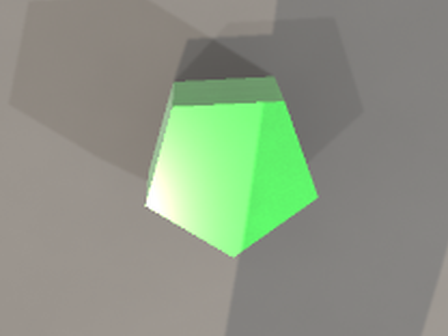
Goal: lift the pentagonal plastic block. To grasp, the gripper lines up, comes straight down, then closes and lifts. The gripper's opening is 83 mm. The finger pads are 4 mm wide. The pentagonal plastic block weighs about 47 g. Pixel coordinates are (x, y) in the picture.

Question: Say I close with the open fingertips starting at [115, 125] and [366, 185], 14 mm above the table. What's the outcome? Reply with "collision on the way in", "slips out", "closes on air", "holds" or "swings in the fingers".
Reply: holds
